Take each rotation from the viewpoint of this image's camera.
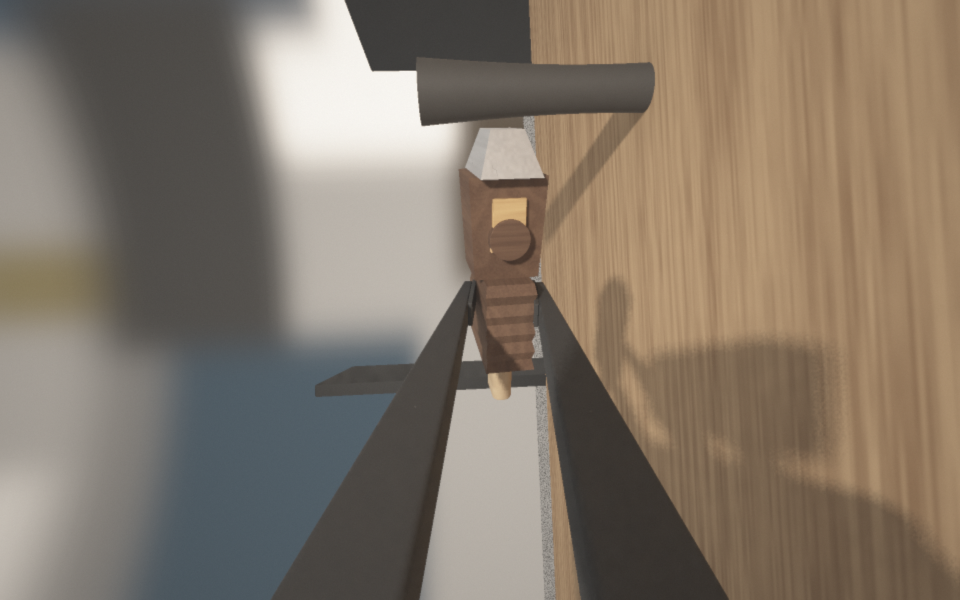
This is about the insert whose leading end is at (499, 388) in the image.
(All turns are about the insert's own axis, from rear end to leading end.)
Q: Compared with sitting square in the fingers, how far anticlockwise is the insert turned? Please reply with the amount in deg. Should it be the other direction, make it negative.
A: 12
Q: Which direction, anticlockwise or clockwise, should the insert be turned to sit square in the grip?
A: Clockwise
